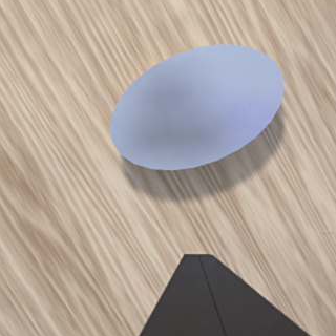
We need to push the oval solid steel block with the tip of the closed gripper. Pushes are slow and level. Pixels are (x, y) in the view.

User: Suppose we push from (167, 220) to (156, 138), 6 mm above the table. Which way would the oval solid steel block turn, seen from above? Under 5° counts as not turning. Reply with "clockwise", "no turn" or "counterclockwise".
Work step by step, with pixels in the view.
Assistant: In the view, it goes mostly up.
The center of mass is at (194, 107).
The push's line passes left of the center of mass.
Pushing up, left of the center of mass, turns it clockwise.
Answer: clockwise
